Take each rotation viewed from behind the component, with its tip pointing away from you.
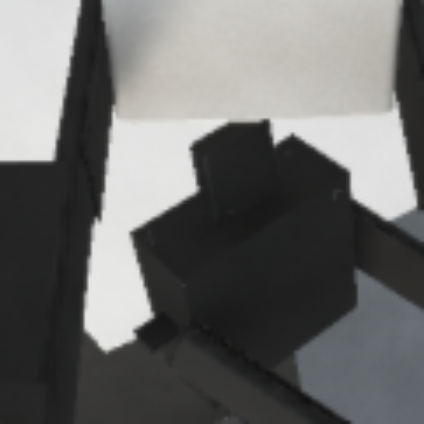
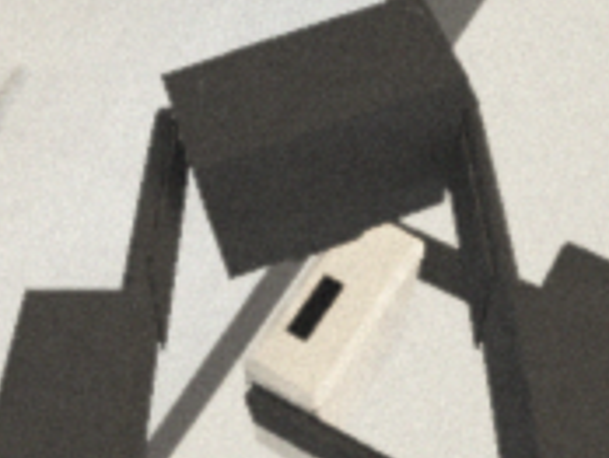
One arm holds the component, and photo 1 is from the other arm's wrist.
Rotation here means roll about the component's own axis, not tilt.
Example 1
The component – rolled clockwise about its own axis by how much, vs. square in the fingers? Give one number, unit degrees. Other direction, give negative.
-20
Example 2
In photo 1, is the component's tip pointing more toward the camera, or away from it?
toward
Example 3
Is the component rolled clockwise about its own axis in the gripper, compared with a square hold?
no
